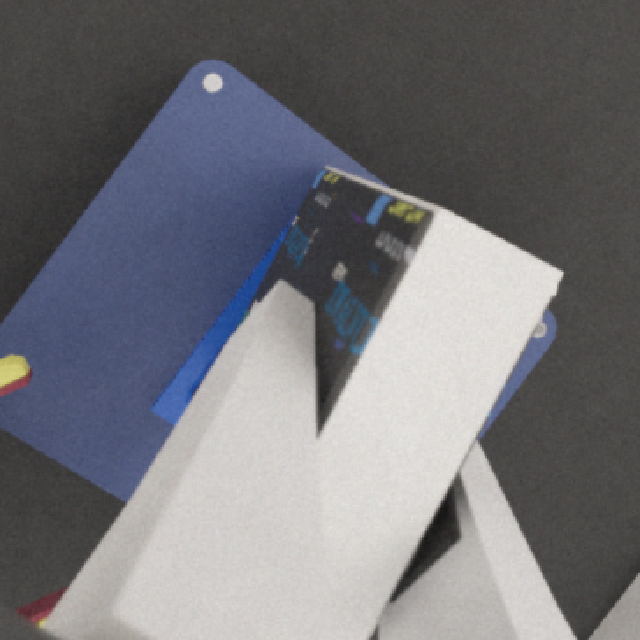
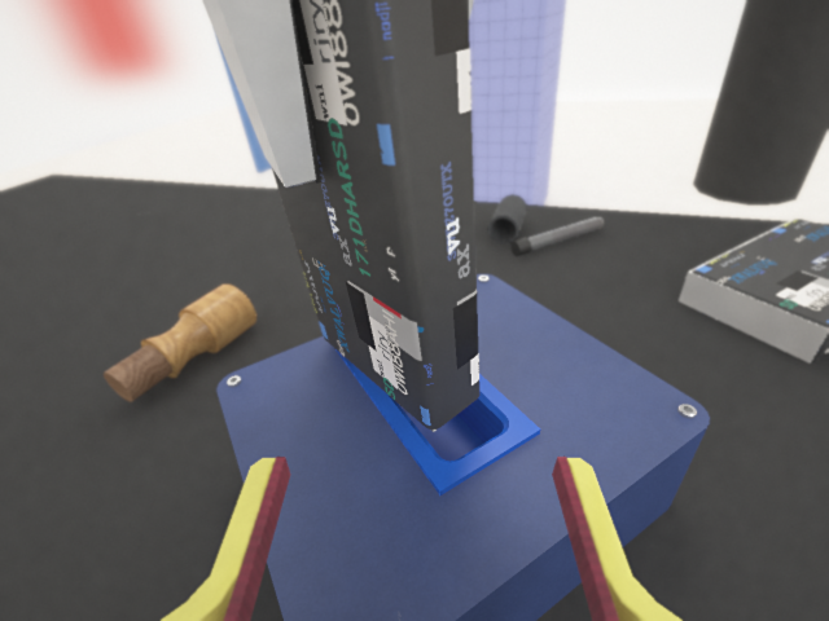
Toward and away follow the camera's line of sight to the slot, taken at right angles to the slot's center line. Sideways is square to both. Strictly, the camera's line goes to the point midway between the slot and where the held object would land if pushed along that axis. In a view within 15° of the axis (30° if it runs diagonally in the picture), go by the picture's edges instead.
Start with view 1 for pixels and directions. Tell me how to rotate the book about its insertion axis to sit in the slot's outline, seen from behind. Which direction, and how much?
Clockwise, 9 degrees

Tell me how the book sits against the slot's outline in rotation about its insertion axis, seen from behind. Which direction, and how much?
Counterclockwise, 9 degrees

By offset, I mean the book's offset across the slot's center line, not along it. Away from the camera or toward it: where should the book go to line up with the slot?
Away from it

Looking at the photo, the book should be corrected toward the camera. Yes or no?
No

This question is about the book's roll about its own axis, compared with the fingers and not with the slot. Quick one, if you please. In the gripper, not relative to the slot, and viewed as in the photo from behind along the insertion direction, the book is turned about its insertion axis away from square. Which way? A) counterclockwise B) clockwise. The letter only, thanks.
A

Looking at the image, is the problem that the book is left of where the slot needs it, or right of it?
It's right of it.
